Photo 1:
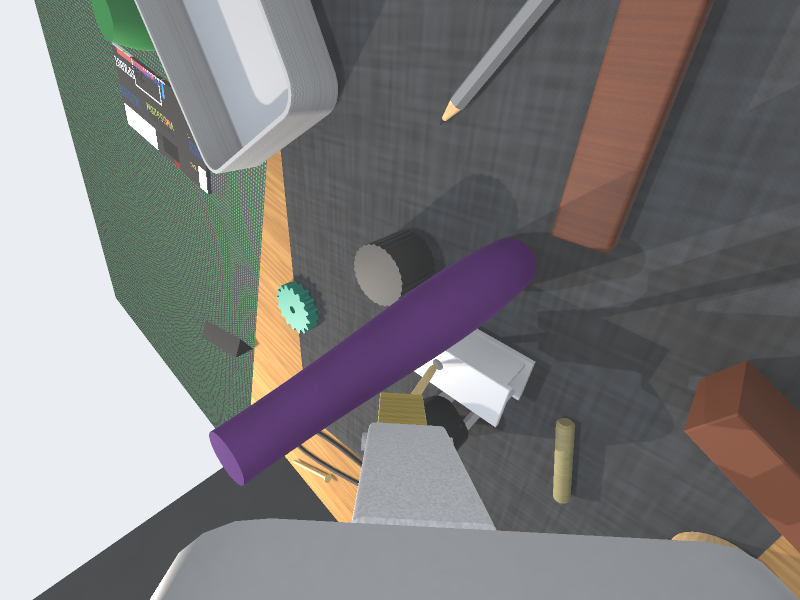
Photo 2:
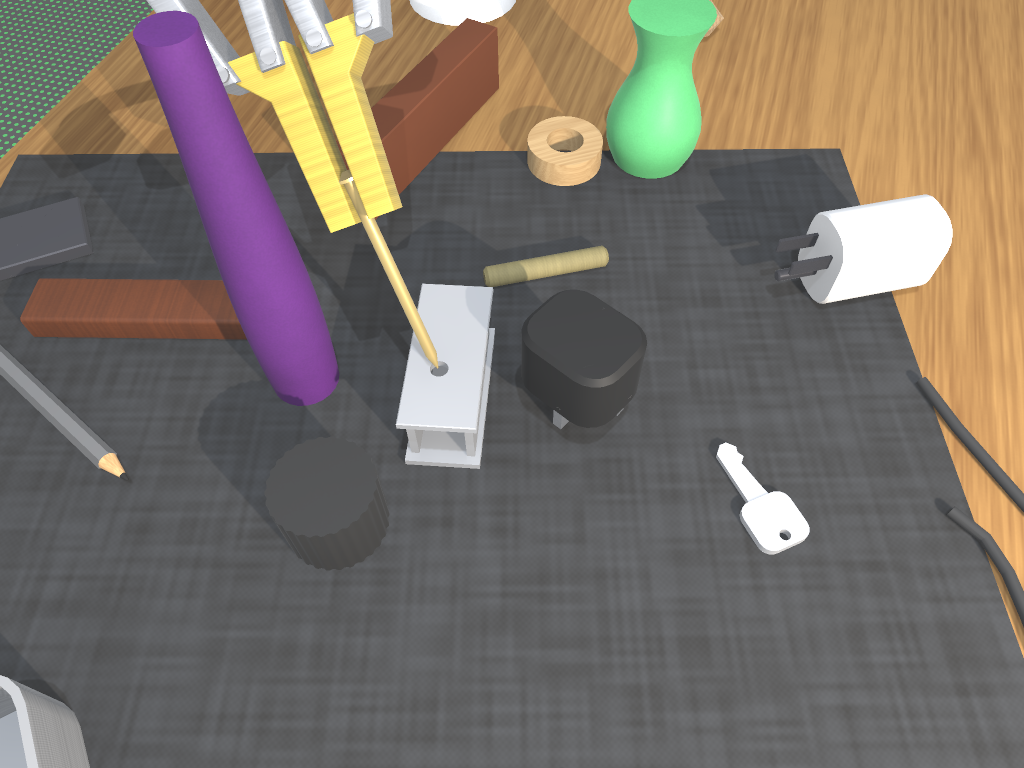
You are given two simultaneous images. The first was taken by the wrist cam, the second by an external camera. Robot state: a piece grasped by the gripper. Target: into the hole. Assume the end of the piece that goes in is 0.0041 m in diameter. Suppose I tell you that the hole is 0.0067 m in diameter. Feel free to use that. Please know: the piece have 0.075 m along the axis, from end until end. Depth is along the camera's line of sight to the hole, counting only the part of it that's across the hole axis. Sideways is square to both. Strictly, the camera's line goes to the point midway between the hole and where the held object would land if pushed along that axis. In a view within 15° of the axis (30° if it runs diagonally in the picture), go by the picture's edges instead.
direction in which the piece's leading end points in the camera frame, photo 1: [0.31, -0.21, 0.93]
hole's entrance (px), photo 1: (437, 364)
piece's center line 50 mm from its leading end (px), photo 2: (380, 245)
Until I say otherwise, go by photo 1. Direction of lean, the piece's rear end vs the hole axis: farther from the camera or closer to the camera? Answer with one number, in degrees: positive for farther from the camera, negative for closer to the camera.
-26
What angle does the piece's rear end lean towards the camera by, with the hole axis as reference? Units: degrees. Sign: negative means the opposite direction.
26
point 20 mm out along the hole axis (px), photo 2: (433, 334)
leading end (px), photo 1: (435, 364)
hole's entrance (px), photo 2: (439, 368)
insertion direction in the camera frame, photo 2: [0.01, 0.56, 0.83]
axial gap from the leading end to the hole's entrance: 1.4 mm
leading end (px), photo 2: (437, 368)
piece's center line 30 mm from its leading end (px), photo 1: (420, 387)
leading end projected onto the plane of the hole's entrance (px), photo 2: (438, 370)
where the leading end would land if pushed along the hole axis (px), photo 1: (436, 363)
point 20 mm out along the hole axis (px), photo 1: (414, 383)
